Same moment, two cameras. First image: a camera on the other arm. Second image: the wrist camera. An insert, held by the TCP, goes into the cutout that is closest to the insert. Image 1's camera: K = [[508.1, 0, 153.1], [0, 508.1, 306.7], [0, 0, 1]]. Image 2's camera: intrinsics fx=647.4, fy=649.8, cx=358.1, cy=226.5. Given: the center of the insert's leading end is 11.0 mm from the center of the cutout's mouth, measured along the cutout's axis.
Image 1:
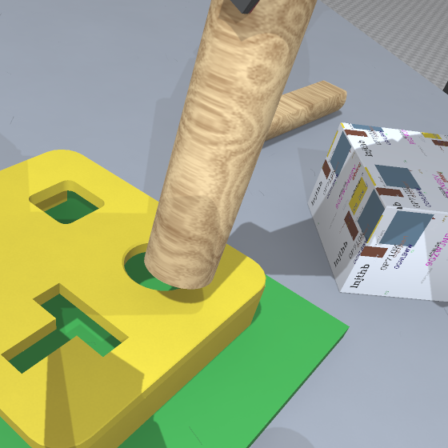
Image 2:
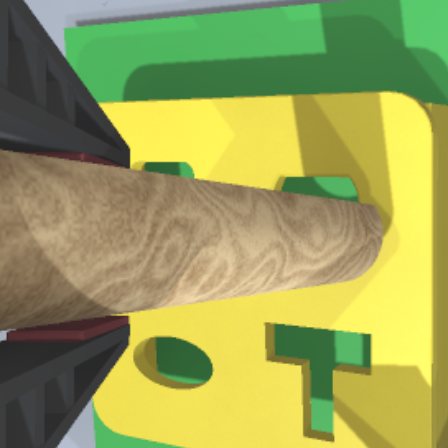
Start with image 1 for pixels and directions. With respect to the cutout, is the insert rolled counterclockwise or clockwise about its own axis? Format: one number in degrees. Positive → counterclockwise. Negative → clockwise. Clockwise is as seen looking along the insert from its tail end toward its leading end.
3
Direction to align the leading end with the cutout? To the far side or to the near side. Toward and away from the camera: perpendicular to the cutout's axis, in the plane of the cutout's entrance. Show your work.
Image 1: leading end at (179, 266), cutout at (159, 264)
Image 2: leading end at (337, 233), cutout at (313, 206)
Let g be the gap along the axis, d the offset away from image 1's camera, and s the offset to the right in image 1
s ≈ 7.6 mm
In image 1 it looks 0.3 mm out along the axis: 0.76 g + 0.65 d - 0.02 s = 0.3
In image 2 it looks 8.9 mm across the axis (down is positive): -0.95 d - 0.32 s = 8.9
Solving: g = 10.8 mm, d = -11.9 mm
Answer: far side
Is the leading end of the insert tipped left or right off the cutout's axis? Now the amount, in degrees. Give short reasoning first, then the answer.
Leading end at (179, 266)
50 mm back along its center line: (219, 138)
If it were straight, that would be at (205, 144)
The difference has a component of 13.6 px right
At about 3.23 px/mm, that's 13.6 / 3.23 = 4.2 mm
Its tail end leans asin(4.2 / 50) = 5° that way, so its leading end points left
Answer: 5 deg left
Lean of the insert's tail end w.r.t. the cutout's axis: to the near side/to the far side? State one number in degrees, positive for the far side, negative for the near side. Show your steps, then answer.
Leading end at (179, 266)
50 mm back along its center line: (219, 138)
If it were straight, that would be at (205, 144)
The difference has a component of 10.5 px to the far side
At about 1.55 px/mm, that's 10.5 / 1.55 = 6.8 mm
Its tail end leans asin(6.8 / 50) = 8° that way, so its leading end points to the near side
Answer: 8
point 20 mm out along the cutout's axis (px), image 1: (166, 224)
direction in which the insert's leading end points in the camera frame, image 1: [-0.22, 0.76, 0.61]
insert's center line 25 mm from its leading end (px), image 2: (295, 232)
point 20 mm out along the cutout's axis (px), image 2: (280, 214)
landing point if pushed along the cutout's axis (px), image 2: (353, 228)
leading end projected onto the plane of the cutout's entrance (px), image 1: (174, 287)
